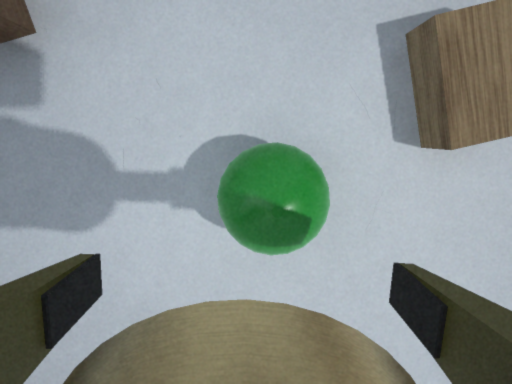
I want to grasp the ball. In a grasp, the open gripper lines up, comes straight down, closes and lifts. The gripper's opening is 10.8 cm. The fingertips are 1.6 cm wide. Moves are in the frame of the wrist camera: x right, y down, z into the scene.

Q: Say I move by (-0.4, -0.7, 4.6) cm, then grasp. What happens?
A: It slips out as the fingers close.
